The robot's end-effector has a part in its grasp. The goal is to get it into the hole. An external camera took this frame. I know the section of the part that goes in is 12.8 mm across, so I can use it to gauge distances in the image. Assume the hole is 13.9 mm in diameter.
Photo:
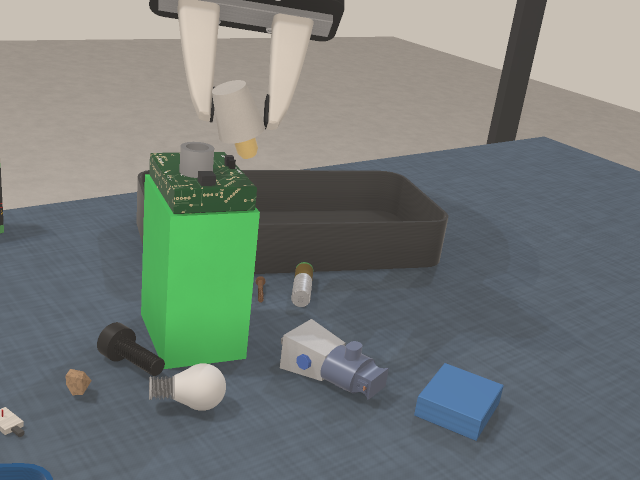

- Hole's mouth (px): [197, 146]
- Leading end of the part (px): [249, 155]
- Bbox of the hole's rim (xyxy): [185, 143, 208, 150]
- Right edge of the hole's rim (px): [209, 147]
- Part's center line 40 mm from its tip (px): [230, 92]
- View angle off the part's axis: 66°
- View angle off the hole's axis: 72°
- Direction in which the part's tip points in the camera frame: [0.22, 0.82, 0.53]
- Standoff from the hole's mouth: 2.3 mm
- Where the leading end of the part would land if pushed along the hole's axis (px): [248, 158]
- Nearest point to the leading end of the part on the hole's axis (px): [197, 143]
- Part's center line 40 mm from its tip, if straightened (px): [254, 88]
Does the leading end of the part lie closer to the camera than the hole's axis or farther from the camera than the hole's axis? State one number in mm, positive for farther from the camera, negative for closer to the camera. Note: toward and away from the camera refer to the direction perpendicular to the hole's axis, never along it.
-14.4
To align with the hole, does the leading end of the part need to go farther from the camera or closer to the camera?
Farther
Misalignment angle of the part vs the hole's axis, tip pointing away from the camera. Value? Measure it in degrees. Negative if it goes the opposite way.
+7
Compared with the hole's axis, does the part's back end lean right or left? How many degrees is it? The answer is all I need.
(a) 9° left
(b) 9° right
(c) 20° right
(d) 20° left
d
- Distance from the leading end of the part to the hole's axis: 34.1 mm
